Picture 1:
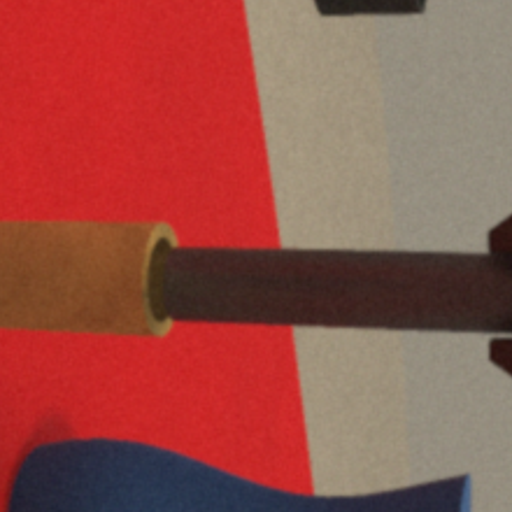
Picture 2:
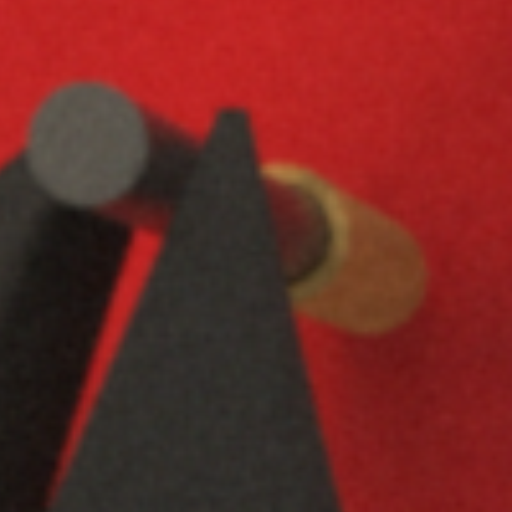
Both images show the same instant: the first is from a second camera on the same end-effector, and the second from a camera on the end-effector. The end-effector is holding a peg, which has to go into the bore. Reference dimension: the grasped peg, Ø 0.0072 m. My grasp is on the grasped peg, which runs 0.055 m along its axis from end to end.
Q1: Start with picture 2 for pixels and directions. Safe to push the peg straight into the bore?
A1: Yes. It's lined up and straight, so slide it straight in.
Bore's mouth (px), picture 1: [162, 279]
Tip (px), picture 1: [176, 283]
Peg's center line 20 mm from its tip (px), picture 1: [382, 290]
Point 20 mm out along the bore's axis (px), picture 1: [367, 286]
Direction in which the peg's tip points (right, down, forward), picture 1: [-0.93, -0.03, 0.36]
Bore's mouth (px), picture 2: [280, 234]
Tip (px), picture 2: [281, 232]
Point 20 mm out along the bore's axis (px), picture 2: [223, 207]
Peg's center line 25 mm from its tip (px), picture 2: [205, 198]
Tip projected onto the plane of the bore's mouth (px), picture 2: [284, 234]
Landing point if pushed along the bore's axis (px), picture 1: [162, 283]
